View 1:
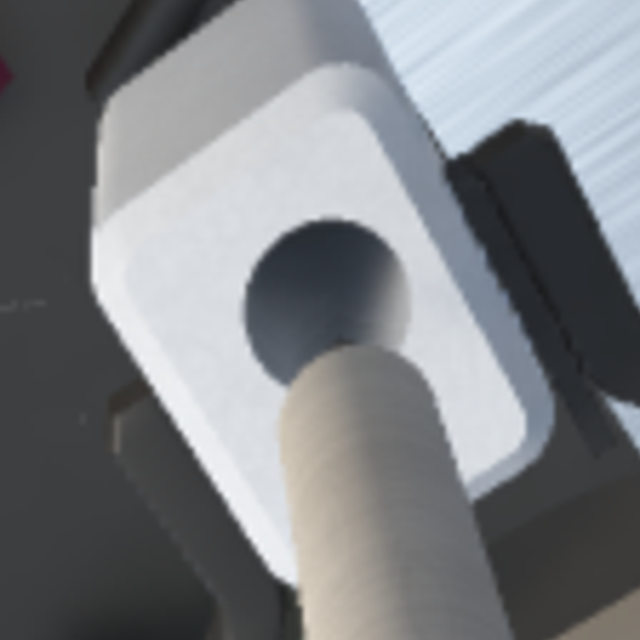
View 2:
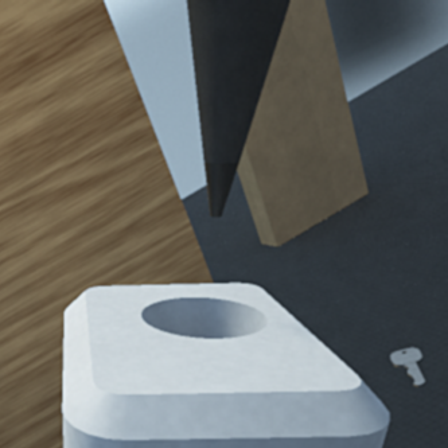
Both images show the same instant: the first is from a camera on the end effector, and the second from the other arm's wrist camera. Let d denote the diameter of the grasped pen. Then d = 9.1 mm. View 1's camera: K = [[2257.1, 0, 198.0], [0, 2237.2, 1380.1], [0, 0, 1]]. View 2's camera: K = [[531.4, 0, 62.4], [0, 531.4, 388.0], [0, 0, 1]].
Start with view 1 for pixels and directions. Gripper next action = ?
It's lined up and straight, so push it straight in.
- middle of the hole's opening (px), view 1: [327, 310]
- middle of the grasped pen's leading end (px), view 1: [339, 344]
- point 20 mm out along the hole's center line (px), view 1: [348, 407]
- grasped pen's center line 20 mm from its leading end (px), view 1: [363, 449]
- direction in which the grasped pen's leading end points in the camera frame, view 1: [-0.02, -0.64, 0.76]
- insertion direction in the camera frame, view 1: [-0.02, -0.65, 0.76]
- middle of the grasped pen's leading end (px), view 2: [215, 216]
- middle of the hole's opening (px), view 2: [202, 315]
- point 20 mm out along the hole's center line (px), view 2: [228, 52]
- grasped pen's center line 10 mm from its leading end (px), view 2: [230, 75]
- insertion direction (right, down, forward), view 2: [0.03, 0.89, 0.46]
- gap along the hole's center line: 8.6 mm
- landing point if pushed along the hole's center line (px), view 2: [205, 315]
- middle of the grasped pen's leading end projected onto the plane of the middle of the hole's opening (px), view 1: [330, 305]
